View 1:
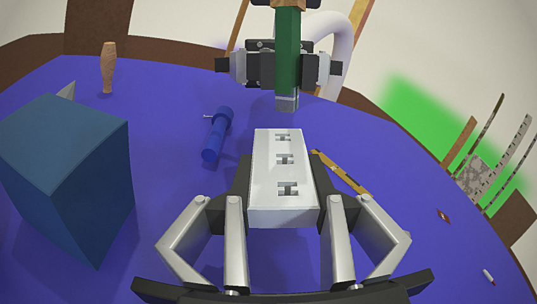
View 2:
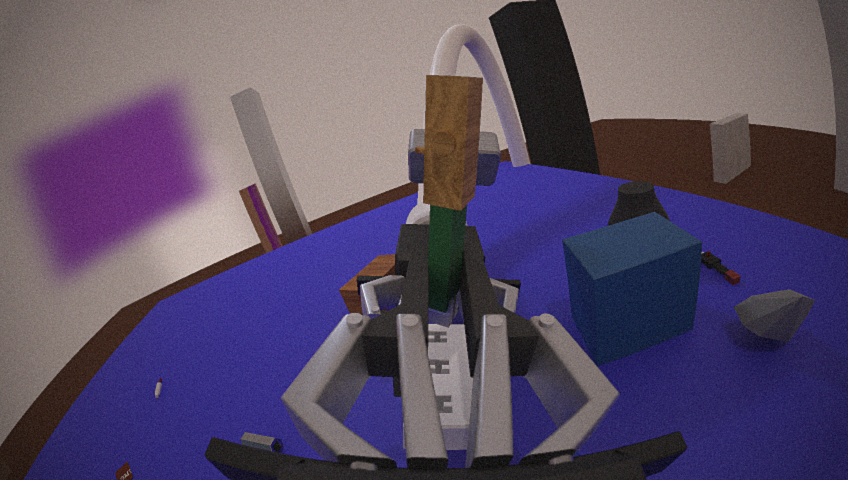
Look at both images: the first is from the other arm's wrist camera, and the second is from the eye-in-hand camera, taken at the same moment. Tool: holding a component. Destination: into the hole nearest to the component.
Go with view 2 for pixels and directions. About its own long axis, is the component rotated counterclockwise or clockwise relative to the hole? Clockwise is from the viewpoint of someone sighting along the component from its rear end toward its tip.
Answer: clockwise
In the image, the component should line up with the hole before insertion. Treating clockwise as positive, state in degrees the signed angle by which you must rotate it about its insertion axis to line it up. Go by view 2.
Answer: -24.0°
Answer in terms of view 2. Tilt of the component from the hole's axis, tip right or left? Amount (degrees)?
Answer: left, 0.5°
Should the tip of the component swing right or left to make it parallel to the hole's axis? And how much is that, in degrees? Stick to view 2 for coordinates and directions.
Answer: right, 0.5°
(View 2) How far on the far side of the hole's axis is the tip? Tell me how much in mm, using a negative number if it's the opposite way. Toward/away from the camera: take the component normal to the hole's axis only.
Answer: -3.0
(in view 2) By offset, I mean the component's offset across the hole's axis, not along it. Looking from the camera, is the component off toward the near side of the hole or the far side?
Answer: Near side
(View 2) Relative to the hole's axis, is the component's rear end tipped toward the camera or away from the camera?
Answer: toward
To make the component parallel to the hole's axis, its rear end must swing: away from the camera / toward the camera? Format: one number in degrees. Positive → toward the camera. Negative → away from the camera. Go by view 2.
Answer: -8.5
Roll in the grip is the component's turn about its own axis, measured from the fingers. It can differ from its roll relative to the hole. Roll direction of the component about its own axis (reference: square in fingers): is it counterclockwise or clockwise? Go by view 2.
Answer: clockwise
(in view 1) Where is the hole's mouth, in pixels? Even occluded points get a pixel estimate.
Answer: (284, 158)
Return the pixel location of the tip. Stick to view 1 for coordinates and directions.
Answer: (286, 109)
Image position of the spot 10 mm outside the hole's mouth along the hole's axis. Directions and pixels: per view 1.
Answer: (285, 144)
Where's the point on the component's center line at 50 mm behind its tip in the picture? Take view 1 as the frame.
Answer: (288, 11)
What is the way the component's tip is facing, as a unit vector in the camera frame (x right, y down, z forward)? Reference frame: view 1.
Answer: [0.00, 0.89, 0.45]
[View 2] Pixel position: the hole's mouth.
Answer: (438, 366)
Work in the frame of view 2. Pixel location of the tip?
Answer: (442, 317)
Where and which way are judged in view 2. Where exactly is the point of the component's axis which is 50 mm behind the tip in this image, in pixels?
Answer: (449, 203)
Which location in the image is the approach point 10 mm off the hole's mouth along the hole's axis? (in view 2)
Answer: (439, 349)
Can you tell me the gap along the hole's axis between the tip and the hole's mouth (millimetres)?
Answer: 29.1 mm
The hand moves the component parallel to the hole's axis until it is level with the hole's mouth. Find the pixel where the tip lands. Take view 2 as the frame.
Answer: (438, 370)
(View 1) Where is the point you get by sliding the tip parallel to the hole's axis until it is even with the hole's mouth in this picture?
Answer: (284, 155)
